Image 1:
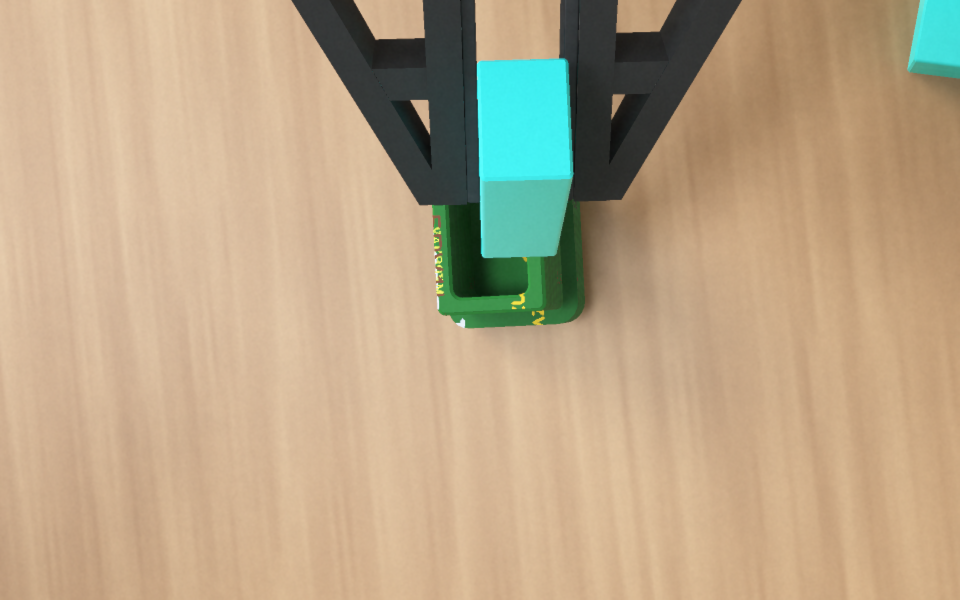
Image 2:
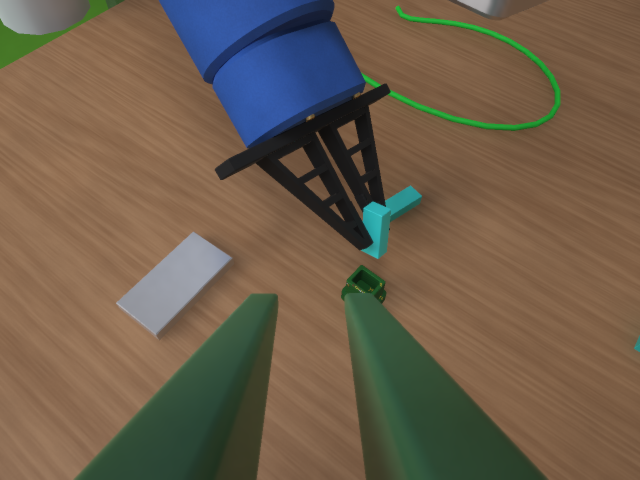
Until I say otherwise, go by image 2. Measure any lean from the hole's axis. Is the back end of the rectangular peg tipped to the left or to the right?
left
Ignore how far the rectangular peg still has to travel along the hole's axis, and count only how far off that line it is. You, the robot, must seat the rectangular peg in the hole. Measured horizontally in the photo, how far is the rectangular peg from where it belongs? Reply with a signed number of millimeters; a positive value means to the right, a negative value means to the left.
+1 mm
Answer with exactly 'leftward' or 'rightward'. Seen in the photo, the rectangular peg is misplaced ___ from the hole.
rightward
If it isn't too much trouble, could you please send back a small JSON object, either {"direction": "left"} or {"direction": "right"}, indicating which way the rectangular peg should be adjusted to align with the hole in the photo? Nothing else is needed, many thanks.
{"direction": "left"}
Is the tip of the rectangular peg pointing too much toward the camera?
Yes
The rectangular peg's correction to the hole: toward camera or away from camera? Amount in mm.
Toward camera, 8 mm.
